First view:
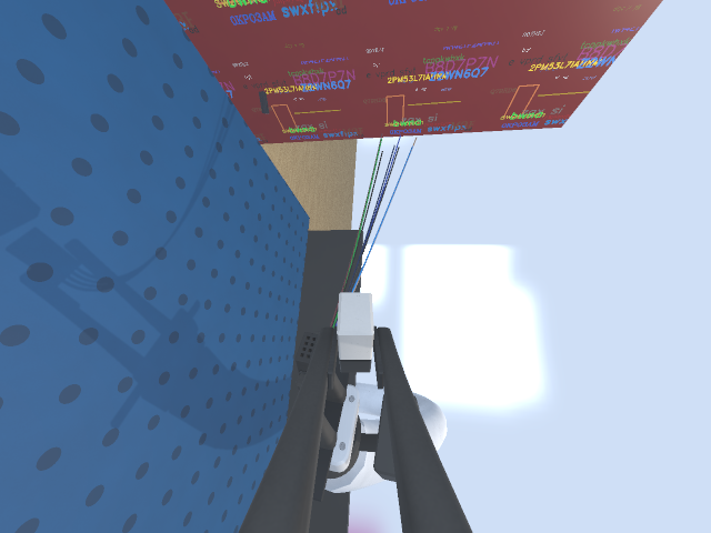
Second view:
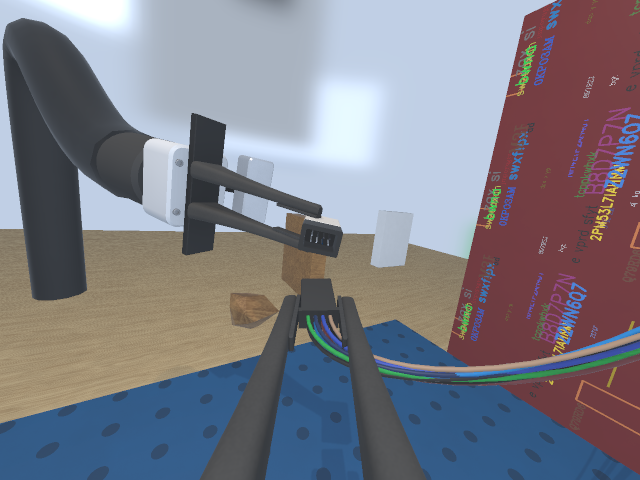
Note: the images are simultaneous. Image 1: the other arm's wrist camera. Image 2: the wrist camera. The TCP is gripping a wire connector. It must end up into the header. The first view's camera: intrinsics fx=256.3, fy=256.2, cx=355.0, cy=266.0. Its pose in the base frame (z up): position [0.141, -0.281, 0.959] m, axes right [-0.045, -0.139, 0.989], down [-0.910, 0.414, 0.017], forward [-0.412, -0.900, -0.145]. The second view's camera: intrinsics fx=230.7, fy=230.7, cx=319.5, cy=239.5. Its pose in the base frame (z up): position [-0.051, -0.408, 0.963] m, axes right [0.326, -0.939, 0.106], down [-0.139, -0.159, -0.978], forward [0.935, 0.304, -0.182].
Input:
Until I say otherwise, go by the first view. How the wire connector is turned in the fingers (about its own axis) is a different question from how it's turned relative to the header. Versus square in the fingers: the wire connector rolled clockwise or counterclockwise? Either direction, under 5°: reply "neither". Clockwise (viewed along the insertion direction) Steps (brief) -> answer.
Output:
Across its tip, its midline runs from [299, 344] to [316, 348]
Square in the fingers, that would run from [299, 344] to [316, 348]
So it's rolled about 0°
Answer: neither

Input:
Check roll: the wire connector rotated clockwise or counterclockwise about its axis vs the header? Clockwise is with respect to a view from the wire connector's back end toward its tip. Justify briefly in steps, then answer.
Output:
Across its tip, its midline runs from [299, 344] to [316, 348]
Matched to the header, that would run from [299, 346] to [316, 347]
So it's rolled about 11° counterclockwise
Answer: Counterclockwise

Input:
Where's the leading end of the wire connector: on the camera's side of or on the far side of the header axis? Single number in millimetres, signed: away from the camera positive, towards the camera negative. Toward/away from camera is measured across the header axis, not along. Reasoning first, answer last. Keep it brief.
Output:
The first view: tip at [308, 346], header at [355, 351]
The second view: tip at [315, 285], header at [320, 240]
Let g be the gap along the axis, d the offset away from the first view's camera, and s the offset to the right in the first view
s ≈ -22.2 mm
In the first view it looks -2.3 mm out along the axis: 0.46 g - 0.87 d - 0.16 s = -2.3
In the second view it looks -1.4 mm across the axis (right is positive): 0.93 d + 0.37 s = -1.4
Solving: g = 1.1 mm, d = 7.3 mm
Answer: 7.3

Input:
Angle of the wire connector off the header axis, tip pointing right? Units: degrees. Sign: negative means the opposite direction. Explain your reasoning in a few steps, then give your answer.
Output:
Tip at [308, 346]
10 mm back along its center line: [309, 354]
If it were straight, that would be at [310, 356]
The difference has a component of 1.2 px left
At about 1.97 px/mm, that's 1.2 / 1.97 = 0.6 mm
Its back end leans asin(0.6 / 10) = 3° that way, so its tip points right
Answer: 3

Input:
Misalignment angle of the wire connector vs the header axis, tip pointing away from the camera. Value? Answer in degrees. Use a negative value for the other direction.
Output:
-6

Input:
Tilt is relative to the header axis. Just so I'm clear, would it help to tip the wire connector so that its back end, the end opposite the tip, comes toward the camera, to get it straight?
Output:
Yes

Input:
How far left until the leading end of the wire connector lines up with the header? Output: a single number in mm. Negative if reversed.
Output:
-22.2

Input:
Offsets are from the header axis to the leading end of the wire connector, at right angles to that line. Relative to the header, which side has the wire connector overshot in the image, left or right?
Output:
Left

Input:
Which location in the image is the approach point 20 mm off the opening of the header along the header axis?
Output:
[355, 370]

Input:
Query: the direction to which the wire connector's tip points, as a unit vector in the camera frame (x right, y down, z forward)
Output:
[0.08, -0.65, -0.76]

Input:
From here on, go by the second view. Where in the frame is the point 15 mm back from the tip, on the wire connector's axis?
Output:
[317, 303]

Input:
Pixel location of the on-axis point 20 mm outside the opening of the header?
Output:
[319, 254]

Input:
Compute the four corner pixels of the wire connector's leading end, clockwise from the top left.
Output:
[301, 278], [330, 277], [330, 292], [301, 292]

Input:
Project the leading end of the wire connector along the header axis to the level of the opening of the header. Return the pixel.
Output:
[316, 284]

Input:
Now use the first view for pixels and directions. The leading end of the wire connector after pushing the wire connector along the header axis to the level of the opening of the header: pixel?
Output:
[307, 345]

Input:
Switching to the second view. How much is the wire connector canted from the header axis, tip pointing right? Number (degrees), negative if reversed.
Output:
-4

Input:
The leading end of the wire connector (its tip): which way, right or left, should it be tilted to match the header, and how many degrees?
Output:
Right, 4°
